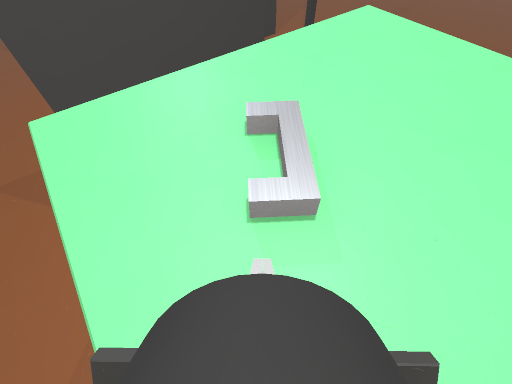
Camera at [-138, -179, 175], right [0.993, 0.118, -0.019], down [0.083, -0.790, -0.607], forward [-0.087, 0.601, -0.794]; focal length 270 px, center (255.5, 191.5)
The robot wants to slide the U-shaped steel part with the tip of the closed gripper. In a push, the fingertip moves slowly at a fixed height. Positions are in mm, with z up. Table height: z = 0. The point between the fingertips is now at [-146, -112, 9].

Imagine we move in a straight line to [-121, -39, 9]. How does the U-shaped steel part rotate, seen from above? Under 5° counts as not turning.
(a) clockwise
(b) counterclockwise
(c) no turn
b

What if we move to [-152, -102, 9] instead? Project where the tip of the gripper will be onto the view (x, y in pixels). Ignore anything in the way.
[254, 249]

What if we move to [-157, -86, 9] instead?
[250, 227]

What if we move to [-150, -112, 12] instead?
[255, 262]
